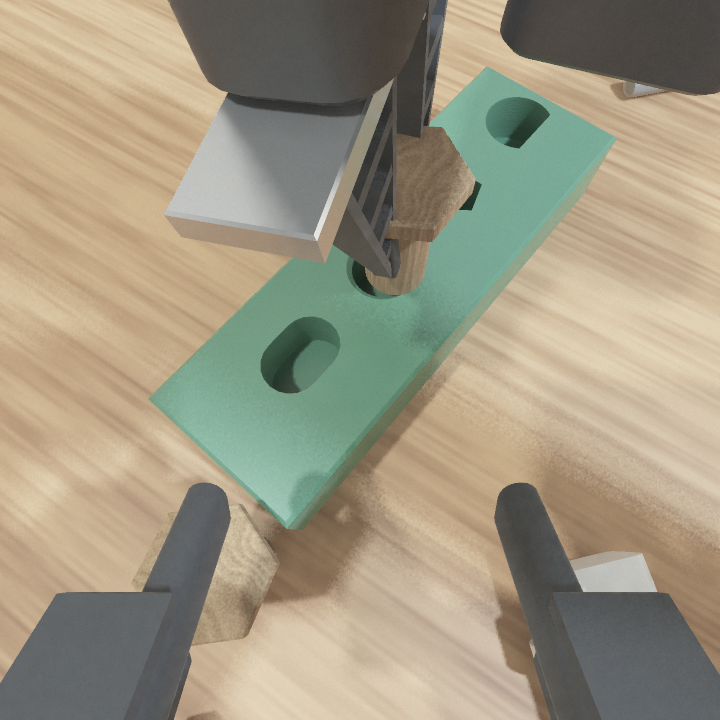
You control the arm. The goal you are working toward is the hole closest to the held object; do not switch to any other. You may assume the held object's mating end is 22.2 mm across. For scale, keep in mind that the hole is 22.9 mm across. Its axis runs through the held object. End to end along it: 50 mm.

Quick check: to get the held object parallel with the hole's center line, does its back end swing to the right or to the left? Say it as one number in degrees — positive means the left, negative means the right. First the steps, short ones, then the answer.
Tip at (395, 268)
30 mm back along its center line: (398, 217)
If it were straight, that would be at (399, 217)
The difference has a component of 0.3 px to the left
At about 3.21 px/mm, that's 0.3 / 3.21 = 0.1 mm
Its back end leans asin(0.1 / 30) = 0° that way
Answer: 0
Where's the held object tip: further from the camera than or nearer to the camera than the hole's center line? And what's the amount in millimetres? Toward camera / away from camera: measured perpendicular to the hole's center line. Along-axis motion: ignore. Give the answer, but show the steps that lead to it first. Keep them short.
Tip at (395, 268), hole at (382, 267)
Gap along the axis ≈ 0.2 mm
Pushed straight in, it lands at (395, 268)
Its miss has a component of 1.1 px nearer to the camera
Scale that way ≈ 2.35 px/mm
Offset = 1.1 / 2.35 = 0.5 mm
Answer: nearer, 0.5 mm
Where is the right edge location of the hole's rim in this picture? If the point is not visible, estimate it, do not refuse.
(413, 268)
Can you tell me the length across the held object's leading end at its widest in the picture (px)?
60 px
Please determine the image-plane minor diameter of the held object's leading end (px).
52 px
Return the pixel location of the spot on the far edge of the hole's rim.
(384, 240)
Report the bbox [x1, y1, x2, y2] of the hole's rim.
[351, 240, 413, 294]
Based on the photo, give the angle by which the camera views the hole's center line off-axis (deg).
31°
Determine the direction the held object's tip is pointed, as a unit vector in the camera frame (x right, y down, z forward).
[0.02, 0.34, 0.94]
